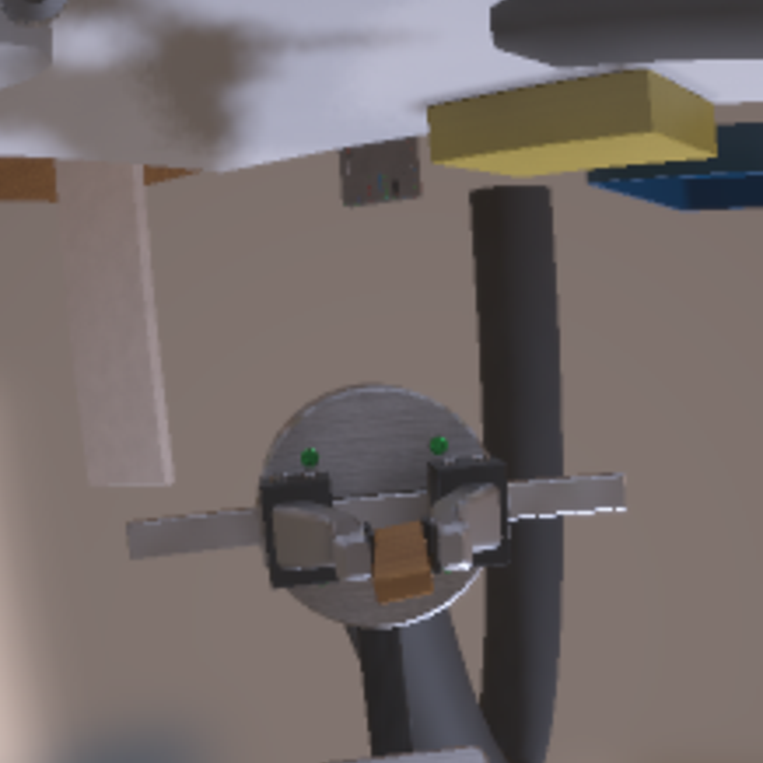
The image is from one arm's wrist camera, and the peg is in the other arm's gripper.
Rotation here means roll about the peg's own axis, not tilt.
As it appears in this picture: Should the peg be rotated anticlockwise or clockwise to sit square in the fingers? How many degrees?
7° clockwise
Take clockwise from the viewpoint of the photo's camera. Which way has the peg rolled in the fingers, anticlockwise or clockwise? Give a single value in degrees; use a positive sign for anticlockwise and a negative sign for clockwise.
7
